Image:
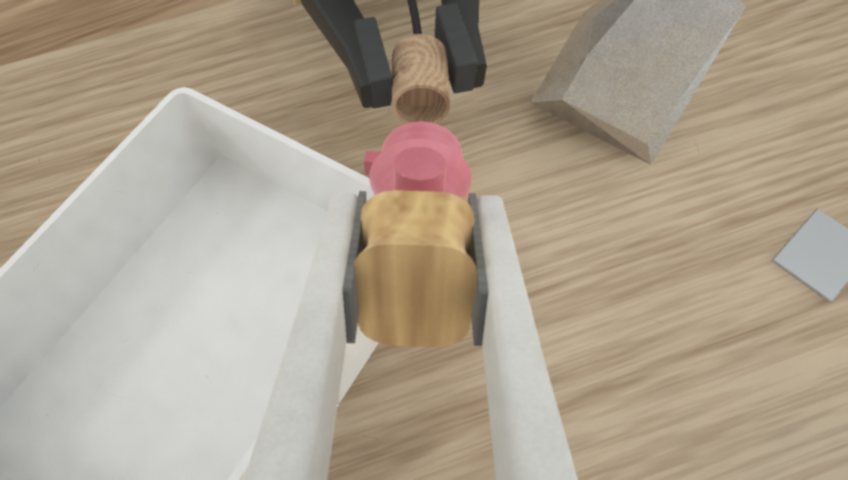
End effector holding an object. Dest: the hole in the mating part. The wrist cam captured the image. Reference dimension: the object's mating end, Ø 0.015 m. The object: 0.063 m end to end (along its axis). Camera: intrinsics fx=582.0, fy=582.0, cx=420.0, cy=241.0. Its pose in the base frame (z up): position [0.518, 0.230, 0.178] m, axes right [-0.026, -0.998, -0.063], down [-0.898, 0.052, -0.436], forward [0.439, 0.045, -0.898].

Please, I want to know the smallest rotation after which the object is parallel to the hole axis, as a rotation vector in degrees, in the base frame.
[0, -14, 2]
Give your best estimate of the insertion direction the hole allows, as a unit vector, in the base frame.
[1.00, 0.00, -0.09]
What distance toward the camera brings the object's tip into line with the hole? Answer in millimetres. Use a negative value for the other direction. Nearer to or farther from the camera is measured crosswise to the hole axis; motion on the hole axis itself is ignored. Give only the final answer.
0.2
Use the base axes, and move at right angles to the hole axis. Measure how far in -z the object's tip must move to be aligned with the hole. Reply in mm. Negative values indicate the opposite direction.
-0.2
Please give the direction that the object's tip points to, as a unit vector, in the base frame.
[0.95, -0.04, -0.32]
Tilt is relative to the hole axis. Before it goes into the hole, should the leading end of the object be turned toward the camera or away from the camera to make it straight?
toward
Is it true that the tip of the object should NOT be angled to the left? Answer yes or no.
no
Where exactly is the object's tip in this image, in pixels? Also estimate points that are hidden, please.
(422, 140)
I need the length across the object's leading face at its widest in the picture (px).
41
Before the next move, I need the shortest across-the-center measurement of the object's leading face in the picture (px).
33
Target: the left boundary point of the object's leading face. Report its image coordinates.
(402, 140)
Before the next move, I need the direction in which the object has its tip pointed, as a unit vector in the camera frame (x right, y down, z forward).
[0.03, -0.71, 0.70]
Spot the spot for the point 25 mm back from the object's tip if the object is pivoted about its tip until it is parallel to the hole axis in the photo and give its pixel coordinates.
(424, 207)
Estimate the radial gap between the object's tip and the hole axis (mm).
0.3
